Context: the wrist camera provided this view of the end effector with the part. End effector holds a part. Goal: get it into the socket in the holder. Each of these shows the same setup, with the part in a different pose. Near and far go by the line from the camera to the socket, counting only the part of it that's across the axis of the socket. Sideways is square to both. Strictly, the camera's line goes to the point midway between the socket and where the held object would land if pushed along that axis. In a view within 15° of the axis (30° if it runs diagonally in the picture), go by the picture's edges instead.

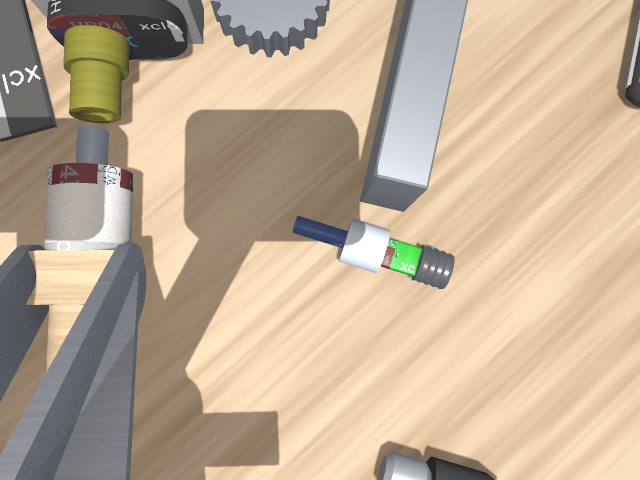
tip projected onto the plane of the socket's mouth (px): (93, 115)
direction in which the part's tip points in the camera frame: [-0.01, -0.99, 0.12]

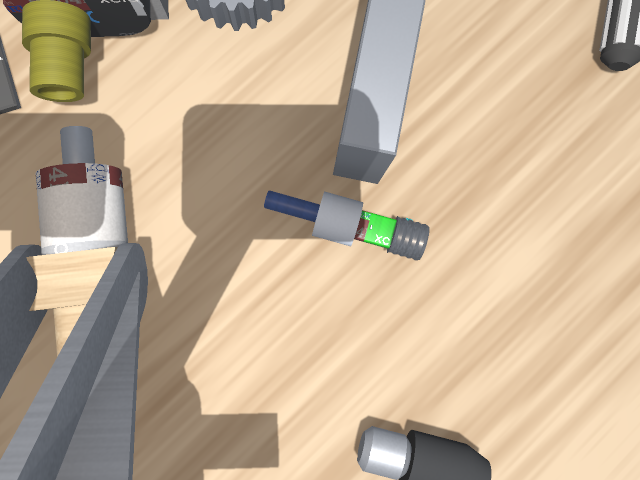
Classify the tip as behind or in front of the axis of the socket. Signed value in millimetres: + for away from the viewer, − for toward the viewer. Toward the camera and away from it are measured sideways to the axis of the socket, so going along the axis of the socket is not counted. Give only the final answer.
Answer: 1.1
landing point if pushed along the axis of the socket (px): (76, 96)
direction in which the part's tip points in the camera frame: [-0.12, -0.99, 0.09]
